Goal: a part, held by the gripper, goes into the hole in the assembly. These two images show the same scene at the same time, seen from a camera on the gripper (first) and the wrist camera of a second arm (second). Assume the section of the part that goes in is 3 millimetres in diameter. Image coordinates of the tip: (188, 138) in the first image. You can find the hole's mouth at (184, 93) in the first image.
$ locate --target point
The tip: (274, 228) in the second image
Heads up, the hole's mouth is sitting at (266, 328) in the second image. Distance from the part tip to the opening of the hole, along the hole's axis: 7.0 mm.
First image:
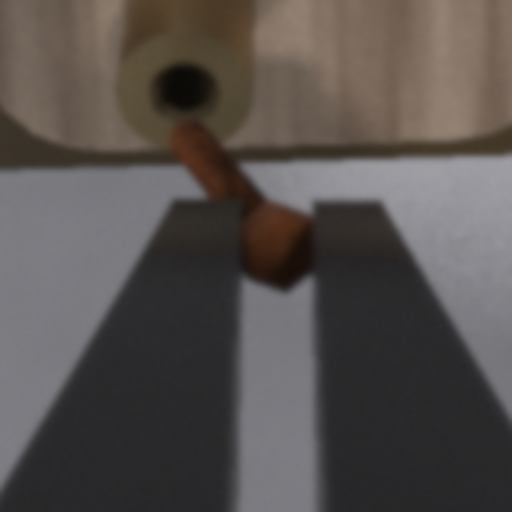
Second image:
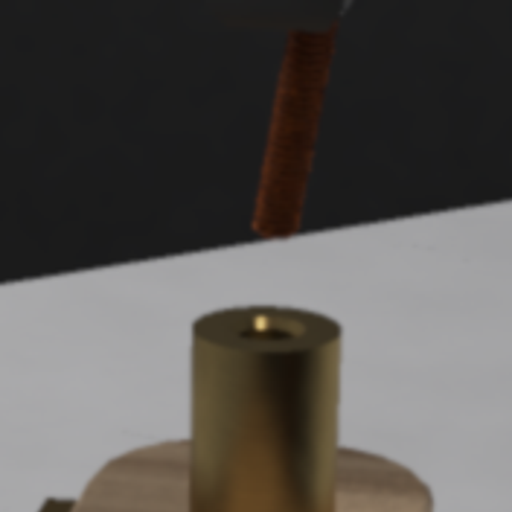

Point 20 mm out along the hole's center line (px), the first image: (172, 250)
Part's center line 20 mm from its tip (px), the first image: (277, 246)
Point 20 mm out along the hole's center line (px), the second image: (274, 27)
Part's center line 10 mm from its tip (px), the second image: (299, 98)
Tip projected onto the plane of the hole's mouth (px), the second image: (272, 331)
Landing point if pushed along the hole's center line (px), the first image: (191, 87)
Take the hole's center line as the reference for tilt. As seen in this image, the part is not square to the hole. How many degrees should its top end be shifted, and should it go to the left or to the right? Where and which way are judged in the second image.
7.7 degrees, to the left
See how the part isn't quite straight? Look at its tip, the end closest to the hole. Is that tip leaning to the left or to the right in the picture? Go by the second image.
Left
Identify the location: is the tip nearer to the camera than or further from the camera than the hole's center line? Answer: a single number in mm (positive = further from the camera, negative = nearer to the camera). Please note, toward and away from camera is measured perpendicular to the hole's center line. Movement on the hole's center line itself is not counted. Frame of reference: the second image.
-1
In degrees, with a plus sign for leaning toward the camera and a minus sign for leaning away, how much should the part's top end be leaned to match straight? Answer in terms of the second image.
-19.8°
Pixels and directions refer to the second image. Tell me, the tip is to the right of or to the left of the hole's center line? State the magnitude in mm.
0 mm
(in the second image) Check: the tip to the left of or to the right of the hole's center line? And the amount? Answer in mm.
0 mm
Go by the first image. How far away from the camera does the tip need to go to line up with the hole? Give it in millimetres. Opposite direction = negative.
0
